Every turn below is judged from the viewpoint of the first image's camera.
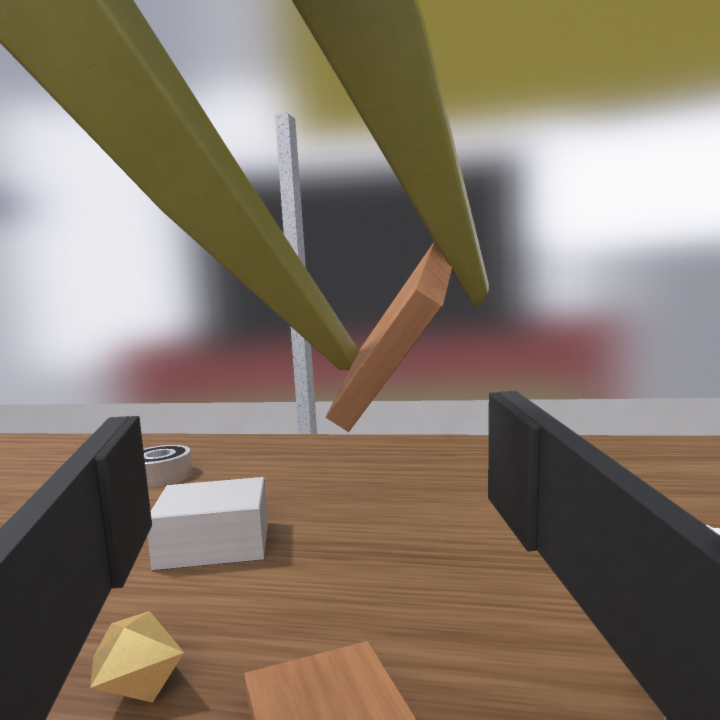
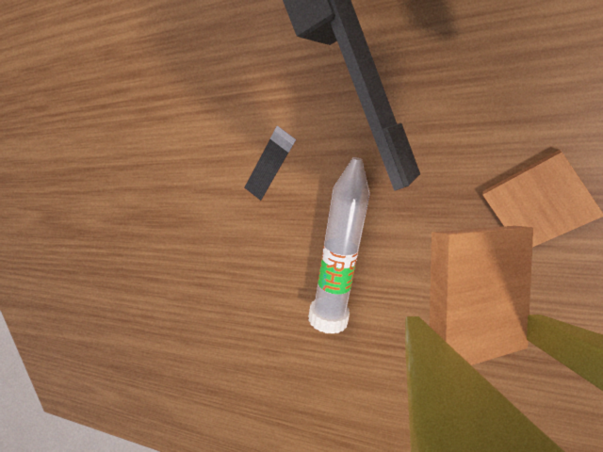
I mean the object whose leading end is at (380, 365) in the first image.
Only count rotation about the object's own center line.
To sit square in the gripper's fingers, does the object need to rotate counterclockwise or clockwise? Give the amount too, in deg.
clockwise, 26°
